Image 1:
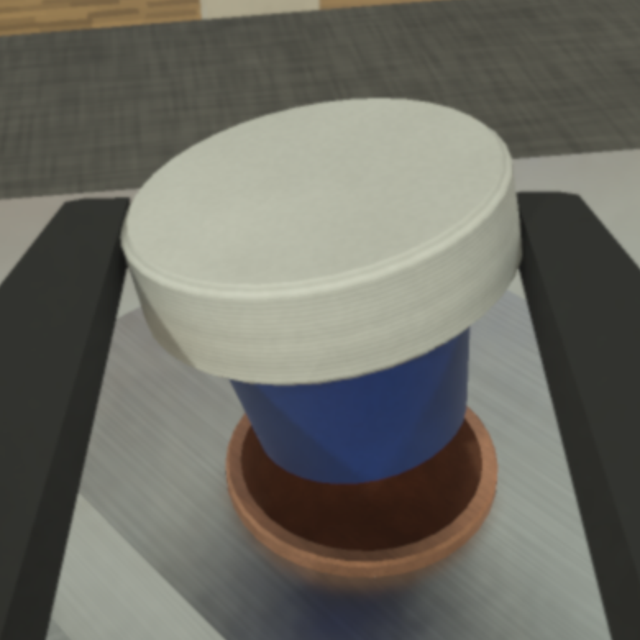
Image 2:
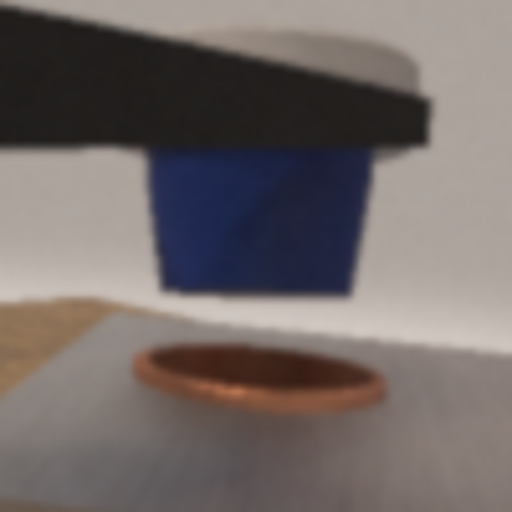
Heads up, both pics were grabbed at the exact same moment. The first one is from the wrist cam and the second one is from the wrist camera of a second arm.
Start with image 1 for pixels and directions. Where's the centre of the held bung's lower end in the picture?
(361, 408)
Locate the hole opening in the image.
(360, 453)
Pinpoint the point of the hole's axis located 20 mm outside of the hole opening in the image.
(362, 330)
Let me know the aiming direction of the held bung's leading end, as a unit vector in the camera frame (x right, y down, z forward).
[0.20, 0.87, 0.46]
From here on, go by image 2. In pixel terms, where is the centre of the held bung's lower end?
(255, 295)
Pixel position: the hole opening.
(260, 366)
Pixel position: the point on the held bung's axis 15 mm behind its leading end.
(258, 181)
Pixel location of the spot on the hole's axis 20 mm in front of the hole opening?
(274, 217)
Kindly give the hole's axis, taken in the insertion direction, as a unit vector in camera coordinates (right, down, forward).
[-0.08, 0.98, 0.18]
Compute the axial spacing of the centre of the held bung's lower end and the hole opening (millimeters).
10 mm
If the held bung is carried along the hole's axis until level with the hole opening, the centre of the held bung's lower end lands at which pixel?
(249, 367)
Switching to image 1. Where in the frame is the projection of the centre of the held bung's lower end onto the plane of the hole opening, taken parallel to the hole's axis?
(360, 465)
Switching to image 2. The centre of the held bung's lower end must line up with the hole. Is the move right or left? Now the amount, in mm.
right, 2 mm
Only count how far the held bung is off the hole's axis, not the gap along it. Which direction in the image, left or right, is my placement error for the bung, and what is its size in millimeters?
Left, 2 mm
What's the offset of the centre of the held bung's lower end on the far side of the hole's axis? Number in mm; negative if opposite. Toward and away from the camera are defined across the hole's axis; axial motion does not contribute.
-1
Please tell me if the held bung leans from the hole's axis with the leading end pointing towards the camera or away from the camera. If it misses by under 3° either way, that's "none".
towards
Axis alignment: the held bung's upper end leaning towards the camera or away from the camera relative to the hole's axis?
away
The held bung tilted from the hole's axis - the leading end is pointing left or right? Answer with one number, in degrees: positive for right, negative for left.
4
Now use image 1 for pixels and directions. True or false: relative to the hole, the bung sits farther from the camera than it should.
False
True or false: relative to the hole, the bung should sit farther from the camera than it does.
True
